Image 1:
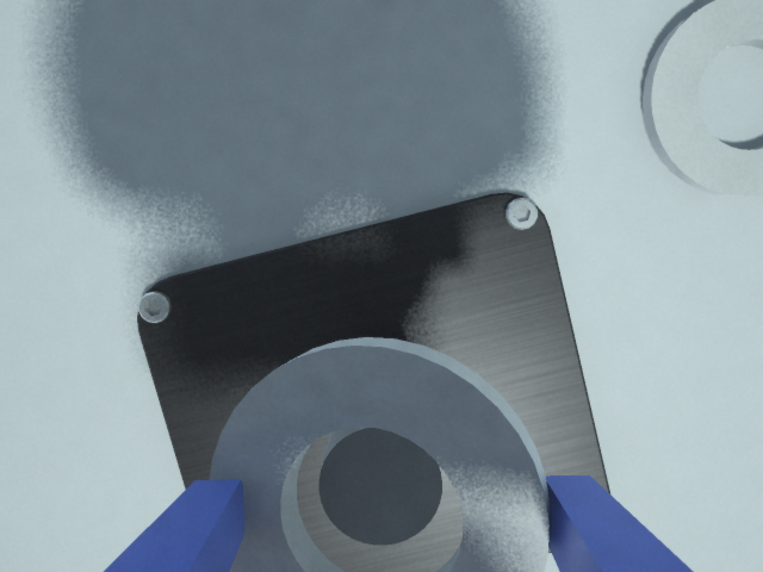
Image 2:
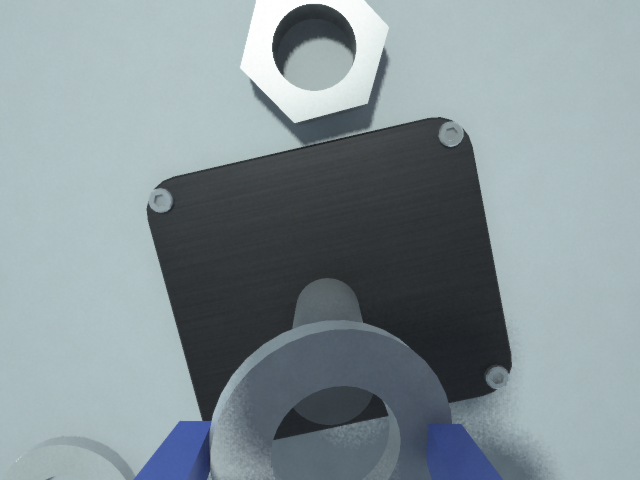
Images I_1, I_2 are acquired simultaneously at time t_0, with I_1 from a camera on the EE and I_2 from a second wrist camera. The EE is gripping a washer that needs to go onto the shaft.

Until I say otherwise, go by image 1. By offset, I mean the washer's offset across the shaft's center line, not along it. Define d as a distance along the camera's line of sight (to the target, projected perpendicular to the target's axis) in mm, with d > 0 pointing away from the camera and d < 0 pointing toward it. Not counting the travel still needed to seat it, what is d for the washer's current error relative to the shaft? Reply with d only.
-3.9
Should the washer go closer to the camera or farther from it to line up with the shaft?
Farther
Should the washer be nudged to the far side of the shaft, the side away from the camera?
Yes
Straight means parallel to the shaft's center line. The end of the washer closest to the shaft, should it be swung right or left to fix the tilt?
It should be swung left.
